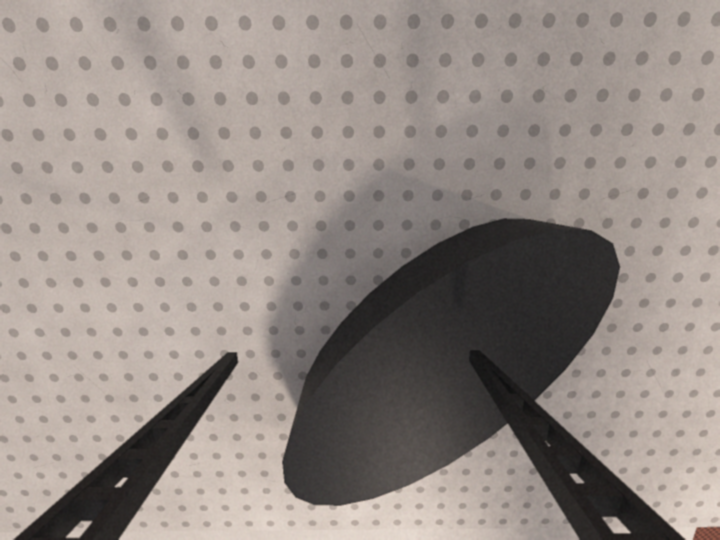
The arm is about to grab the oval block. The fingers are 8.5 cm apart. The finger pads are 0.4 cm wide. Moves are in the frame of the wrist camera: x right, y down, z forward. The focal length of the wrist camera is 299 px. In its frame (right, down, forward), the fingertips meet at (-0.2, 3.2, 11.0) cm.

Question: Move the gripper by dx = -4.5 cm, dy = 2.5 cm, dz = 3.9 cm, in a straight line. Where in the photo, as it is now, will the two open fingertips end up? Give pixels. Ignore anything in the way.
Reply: (179, 384) and (349, 382)

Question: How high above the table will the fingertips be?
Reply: 2.4 cm

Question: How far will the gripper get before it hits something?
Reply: About 2.8 cm
